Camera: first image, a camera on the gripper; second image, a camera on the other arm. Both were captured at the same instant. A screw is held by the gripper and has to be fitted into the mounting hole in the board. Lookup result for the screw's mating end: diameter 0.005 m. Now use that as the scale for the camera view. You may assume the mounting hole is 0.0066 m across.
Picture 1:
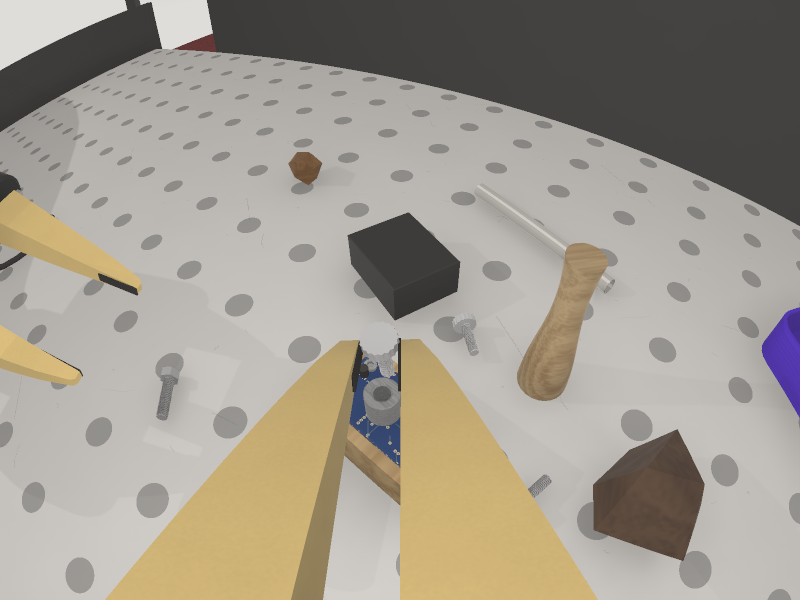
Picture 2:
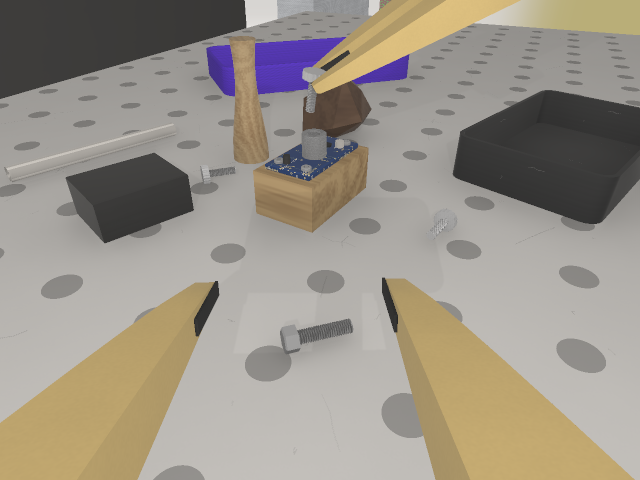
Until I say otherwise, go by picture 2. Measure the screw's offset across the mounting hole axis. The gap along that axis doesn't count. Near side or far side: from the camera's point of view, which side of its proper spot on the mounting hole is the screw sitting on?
Far side

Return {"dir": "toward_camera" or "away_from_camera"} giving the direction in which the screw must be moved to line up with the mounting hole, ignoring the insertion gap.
{"dir": "toward_camera"}

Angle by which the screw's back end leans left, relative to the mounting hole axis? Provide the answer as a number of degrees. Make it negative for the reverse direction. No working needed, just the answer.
-7

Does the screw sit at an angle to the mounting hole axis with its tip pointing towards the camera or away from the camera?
away

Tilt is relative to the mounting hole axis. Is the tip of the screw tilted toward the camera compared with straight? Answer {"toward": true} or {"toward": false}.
{"toward": false}
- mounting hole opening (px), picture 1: (381, 392)
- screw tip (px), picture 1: (387, 370)
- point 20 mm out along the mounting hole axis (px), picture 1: (378, 360)
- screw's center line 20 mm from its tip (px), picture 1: (379, 340)
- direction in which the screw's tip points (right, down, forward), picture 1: [0.10, 0.60, 0.80]
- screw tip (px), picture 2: (310, 110)
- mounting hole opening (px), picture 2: (314, 132)
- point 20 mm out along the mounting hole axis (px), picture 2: (314, 95)
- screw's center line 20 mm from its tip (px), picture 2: (314, 73)
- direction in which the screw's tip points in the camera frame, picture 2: [-0.13, 0.79, 0.60]
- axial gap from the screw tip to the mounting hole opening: 11.4 mm
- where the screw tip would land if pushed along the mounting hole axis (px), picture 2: (310, 131)
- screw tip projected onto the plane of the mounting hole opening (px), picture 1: (388, 388)
